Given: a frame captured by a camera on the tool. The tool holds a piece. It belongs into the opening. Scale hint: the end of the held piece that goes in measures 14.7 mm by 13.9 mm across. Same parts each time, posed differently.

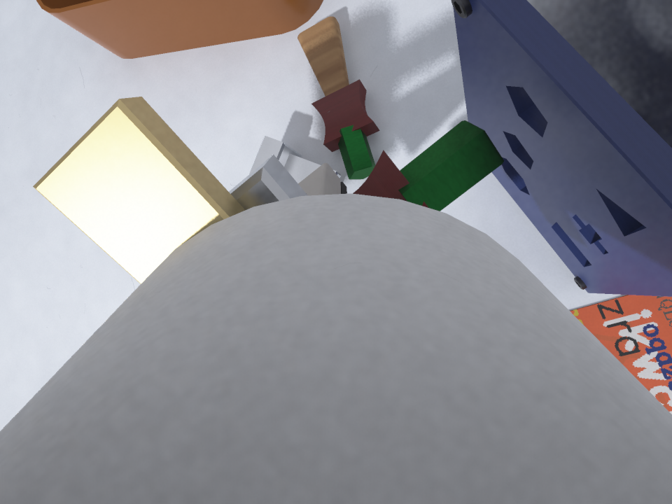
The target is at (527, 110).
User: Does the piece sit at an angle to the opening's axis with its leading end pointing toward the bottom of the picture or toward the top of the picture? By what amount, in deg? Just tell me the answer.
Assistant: up, 2°
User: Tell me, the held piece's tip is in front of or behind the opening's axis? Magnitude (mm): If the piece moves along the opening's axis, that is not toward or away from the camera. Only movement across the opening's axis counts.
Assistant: behind, 2 mm
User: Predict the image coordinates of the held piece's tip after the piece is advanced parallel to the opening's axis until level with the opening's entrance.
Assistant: (526, 113)
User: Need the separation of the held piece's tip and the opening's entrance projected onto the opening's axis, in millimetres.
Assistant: 11 mm

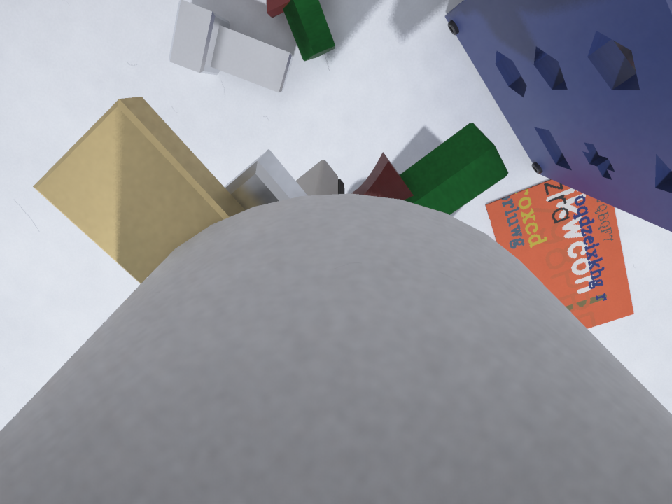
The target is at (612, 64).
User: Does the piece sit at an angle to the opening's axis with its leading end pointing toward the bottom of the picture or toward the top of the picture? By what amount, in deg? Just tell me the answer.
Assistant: 0°
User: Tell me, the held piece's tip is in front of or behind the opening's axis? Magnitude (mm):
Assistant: behind, 2 mm
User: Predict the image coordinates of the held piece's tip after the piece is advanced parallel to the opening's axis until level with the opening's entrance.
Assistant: (606, 65)
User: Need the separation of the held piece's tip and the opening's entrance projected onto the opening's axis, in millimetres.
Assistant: 28 mm

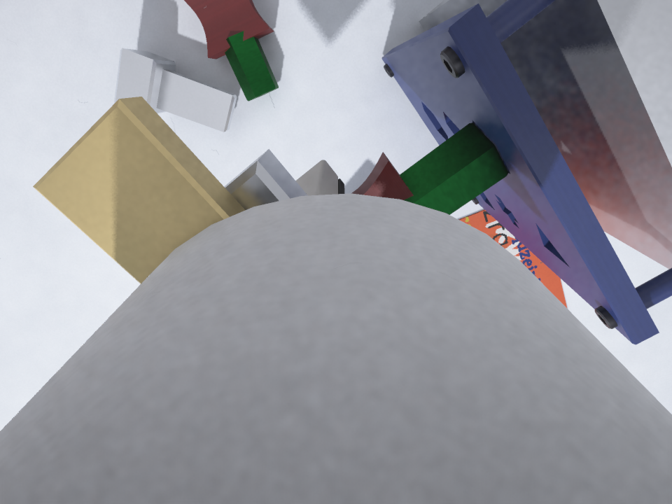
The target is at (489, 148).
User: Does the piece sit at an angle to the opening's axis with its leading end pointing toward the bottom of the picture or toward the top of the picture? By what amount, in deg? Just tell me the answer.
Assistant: 0°
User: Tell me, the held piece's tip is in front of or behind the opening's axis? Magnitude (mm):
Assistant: 0 mm
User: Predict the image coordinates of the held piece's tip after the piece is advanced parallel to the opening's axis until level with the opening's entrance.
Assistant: (489, 148)
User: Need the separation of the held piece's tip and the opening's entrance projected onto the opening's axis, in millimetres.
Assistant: 0 mm

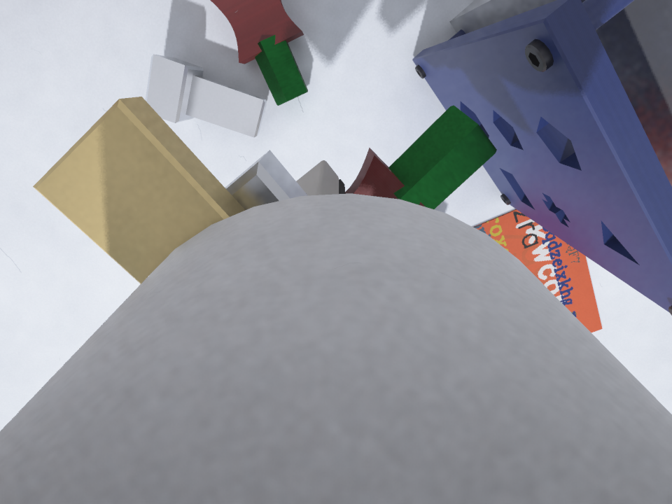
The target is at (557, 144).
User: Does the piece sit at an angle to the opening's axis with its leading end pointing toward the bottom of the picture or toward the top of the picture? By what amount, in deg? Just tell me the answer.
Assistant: up, 6°
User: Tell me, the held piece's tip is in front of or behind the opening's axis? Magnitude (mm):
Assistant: in front, 2 mm
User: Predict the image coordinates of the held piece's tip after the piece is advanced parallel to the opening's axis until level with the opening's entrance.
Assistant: (520, 93)
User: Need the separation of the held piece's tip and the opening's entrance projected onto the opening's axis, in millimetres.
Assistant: 12 mm

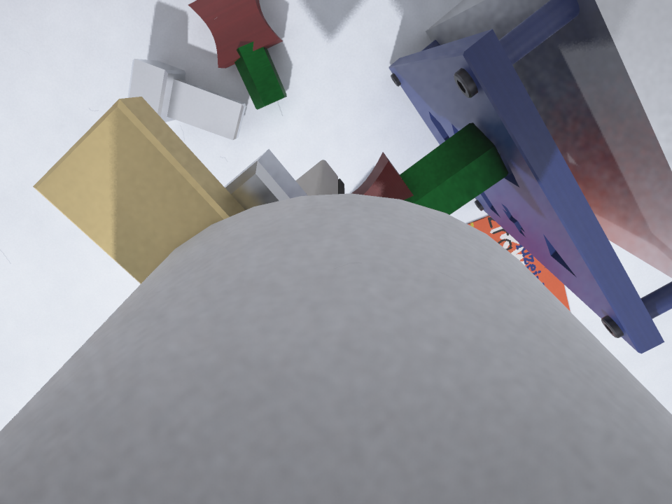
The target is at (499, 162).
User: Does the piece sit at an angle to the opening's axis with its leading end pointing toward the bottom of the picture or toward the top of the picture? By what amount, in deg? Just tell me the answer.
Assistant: 0°
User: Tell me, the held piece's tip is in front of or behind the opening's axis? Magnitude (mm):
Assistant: in front, 3 mm
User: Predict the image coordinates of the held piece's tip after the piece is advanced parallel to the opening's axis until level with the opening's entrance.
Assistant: (491, 147)
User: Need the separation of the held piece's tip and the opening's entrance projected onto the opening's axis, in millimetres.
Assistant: 1 mm

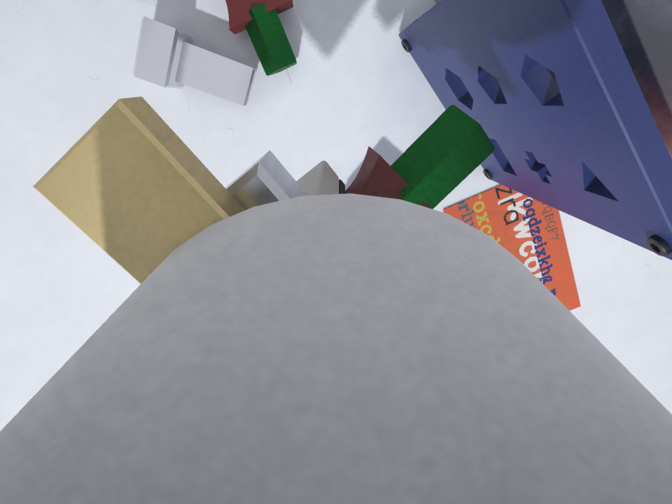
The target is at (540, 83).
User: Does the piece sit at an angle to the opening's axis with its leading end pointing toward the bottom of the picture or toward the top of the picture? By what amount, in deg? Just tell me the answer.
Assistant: up, 7°
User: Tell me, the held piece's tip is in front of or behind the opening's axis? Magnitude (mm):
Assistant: in front, 4 mm
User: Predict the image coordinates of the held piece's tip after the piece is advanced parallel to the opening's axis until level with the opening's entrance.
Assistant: (543, 72)
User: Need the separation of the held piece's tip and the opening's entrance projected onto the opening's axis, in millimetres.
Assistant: 19 mm

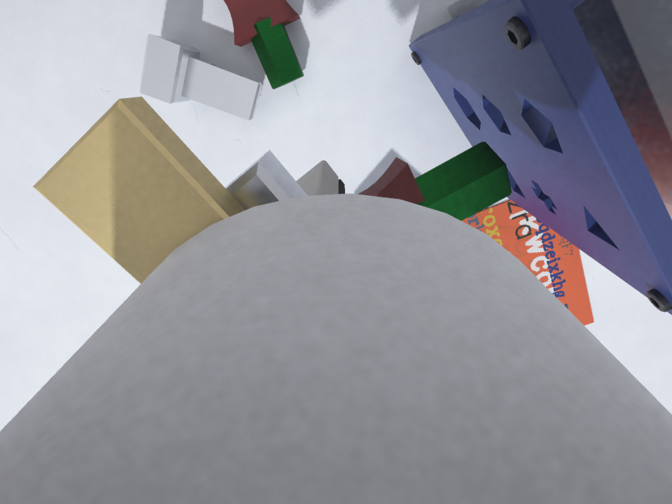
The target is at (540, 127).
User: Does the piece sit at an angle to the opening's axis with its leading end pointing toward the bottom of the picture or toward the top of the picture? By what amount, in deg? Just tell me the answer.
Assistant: down, 7°
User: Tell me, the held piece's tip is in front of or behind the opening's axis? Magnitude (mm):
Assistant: behind, 6 mm
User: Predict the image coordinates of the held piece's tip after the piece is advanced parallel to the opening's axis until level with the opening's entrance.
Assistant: (538, 138)
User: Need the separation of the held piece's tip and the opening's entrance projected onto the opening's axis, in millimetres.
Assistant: 12 mm

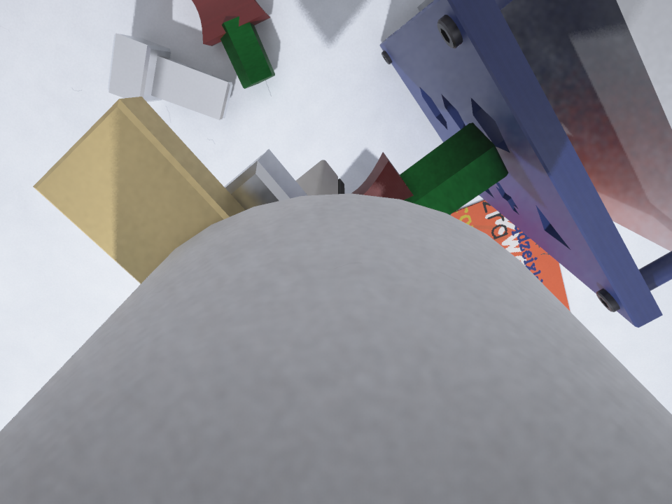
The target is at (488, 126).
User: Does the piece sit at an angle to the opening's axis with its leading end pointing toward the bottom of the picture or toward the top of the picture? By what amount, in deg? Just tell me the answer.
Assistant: 0°
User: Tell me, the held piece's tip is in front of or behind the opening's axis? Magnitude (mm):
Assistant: behind, 2 mm
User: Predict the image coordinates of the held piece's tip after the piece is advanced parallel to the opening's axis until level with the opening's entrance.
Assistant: (497, 142)
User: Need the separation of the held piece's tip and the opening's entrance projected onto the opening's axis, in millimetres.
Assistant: 2 mm
